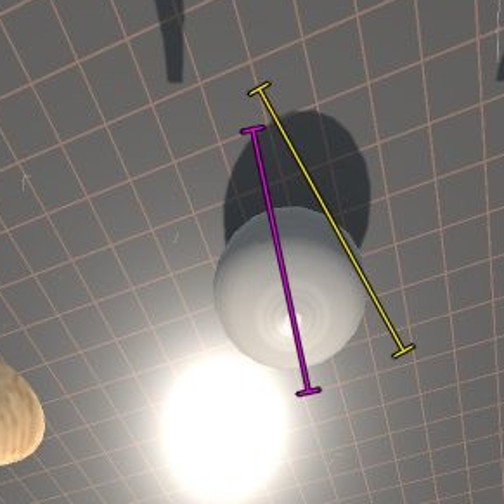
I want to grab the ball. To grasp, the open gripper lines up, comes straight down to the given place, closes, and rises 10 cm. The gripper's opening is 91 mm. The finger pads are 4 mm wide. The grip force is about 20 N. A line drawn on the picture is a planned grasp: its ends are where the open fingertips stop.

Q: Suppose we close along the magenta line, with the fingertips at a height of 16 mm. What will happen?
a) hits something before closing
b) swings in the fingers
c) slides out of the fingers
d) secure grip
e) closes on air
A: d
